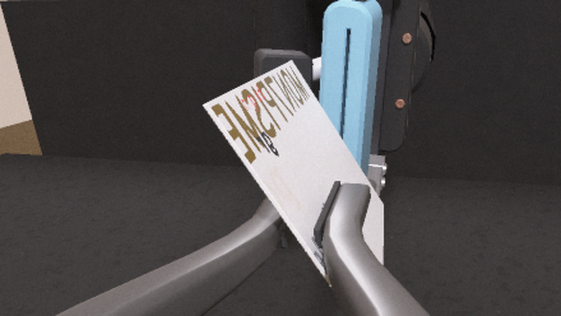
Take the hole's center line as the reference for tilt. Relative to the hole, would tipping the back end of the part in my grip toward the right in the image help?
No
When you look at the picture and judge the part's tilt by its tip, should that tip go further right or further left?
The tip should go further right.
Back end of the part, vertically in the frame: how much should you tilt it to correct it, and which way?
4°, down
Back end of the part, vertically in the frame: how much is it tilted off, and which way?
4°, up
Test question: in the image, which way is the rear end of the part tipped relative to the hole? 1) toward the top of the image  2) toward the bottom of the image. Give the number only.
1
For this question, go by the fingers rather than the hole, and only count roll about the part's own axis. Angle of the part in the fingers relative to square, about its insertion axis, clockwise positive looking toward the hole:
-30°
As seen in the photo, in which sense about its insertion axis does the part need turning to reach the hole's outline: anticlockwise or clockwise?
clockwise
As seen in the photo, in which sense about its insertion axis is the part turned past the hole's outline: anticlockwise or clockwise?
anticlockwise
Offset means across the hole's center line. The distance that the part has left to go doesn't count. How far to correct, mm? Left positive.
2.0 mm
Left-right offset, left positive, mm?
-2.0 mm
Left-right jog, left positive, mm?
2.0 mm
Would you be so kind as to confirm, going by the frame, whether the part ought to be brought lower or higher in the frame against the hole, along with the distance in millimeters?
Higher, 3.4 mm
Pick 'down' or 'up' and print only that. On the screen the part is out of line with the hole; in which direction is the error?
down
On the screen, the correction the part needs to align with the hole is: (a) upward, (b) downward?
(a) upward
